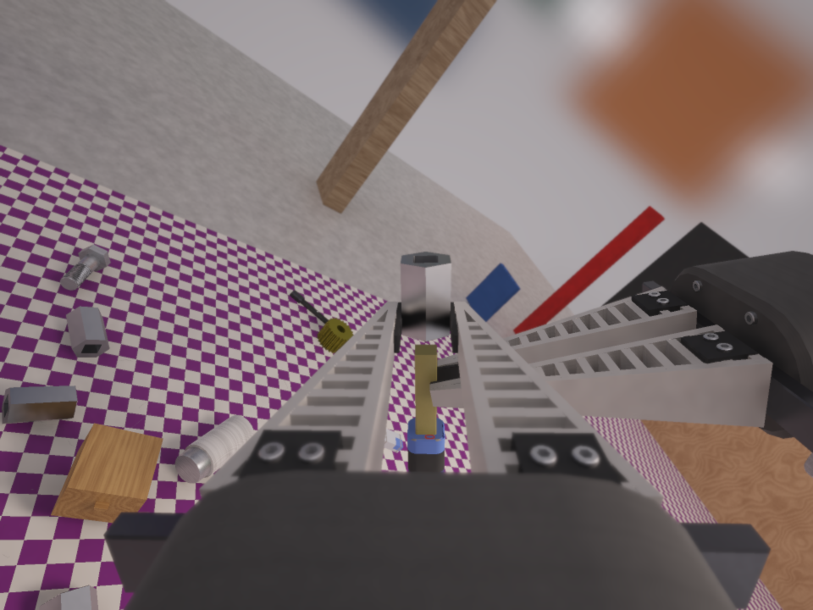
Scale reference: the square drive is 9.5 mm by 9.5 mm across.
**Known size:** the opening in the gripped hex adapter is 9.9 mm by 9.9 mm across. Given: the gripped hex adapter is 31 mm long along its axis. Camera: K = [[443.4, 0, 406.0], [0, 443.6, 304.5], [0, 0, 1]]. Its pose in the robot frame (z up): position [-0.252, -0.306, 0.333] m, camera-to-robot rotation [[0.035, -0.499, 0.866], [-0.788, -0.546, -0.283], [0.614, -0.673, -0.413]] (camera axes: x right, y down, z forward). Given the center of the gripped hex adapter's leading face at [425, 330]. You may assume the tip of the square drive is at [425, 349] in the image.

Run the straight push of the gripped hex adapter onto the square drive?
Yes. It's lined up and straight, so slide it straight on.
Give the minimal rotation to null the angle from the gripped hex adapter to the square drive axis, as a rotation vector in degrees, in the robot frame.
[0, 0, 0]
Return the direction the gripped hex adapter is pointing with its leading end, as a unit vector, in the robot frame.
[-0.13, -0.63, -0.77]
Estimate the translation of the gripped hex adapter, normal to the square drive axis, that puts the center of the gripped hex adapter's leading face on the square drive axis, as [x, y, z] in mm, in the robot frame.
[0.0, 0.0, 0.0]
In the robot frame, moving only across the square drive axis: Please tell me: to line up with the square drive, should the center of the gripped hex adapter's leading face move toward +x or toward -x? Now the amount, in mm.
0.0 mm
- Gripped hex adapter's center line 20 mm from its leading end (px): [425, 284]
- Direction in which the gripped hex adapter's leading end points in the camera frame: [0.02, 0.93, 0.38]
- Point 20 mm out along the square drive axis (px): [425, 306]
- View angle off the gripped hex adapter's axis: 64 deg
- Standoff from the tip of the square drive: 9.2 mm
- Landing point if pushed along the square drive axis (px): [425, 349]
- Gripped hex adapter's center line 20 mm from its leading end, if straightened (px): [425, 284]
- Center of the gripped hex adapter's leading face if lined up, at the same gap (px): [425, 330]
